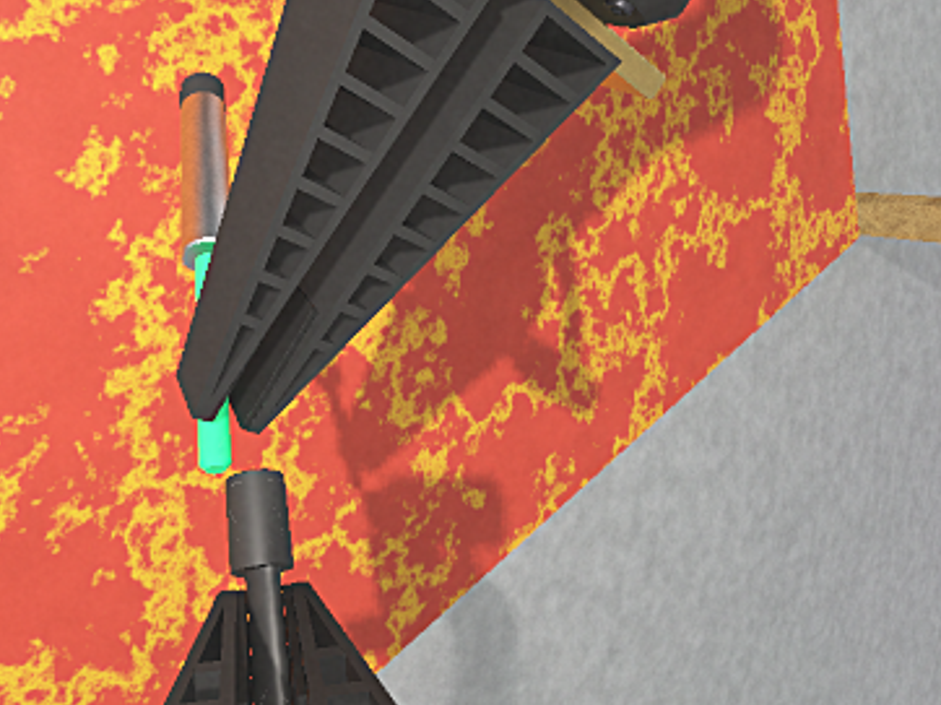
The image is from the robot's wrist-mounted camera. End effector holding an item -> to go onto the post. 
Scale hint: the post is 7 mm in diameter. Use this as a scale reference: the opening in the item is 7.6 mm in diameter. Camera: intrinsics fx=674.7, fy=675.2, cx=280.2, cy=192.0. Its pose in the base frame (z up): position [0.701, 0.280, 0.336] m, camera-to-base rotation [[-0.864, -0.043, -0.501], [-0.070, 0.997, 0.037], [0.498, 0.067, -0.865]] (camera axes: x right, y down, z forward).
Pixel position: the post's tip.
(215, 469)
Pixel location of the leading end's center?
(254, 477)
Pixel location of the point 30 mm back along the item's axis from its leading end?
(268, 647)
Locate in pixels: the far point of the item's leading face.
(254, 486)
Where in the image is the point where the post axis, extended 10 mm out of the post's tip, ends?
(217, 520)
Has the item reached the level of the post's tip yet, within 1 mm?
yes
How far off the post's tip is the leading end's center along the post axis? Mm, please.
0.8 mm
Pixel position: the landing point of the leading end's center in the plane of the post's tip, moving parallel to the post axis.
(254, 473)
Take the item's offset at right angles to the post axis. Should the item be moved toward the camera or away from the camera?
toward the camera
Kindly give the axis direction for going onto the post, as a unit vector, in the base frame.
[-0.23, -0.67, -0.70]
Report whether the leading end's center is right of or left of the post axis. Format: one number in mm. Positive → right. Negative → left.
8.0
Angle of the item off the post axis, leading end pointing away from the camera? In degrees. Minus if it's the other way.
-6
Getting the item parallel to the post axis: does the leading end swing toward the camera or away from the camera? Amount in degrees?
away, 6°
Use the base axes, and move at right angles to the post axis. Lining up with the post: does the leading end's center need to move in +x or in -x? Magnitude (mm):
+x, 8.7 mm
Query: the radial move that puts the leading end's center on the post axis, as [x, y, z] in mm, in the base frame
[8.7, -1.9, -1.1]
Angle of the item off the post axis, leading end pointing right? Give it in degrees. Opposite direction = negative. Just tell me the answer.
-1
